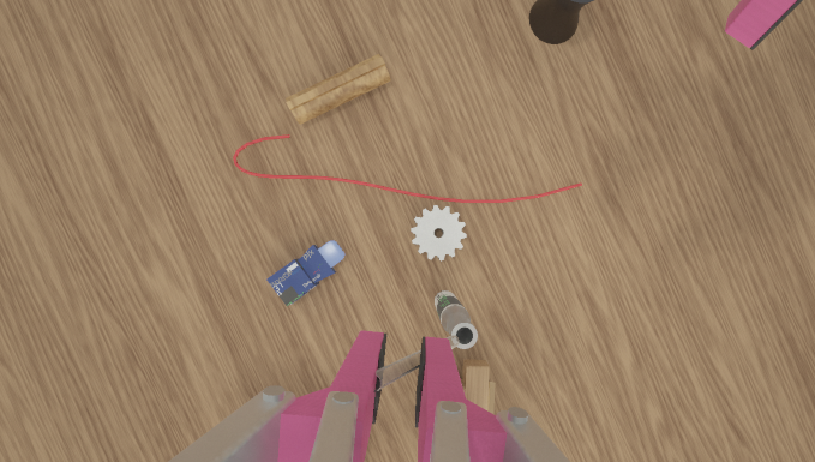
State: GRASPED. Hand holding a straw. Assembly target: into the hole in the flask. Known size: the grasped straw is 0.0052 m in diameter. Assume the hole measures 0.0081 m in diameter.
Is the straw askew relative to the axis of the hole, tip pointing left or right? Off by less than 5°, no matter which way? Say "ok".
right
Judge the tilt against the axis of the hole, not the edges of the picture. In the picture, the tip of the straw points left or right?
right
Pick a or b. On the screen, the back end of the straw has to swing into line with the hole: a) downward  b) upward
a
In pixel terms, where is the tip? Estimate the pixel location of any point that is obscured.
[453, 341]
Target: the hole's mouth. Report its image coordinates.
[464, 335]
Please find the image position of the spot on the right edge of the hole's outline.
[473, 335]
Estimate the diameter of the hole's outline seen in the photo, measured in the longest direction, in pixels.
17
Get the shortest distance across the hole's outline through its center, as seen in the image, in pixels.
17
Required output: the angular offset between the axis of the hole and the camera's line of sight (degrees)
13
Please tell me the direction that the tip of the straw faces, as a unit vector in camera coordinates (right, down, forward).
[0.33, 0.06, 0.94]
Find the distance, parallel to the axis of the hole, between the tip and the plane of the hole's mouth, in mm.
Can't tell exactly when looking along the axis: about 6 to 28 mm. A side view would settle it.
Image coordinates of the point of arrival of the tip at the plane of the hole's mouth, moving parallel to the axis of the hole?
[450, 334]
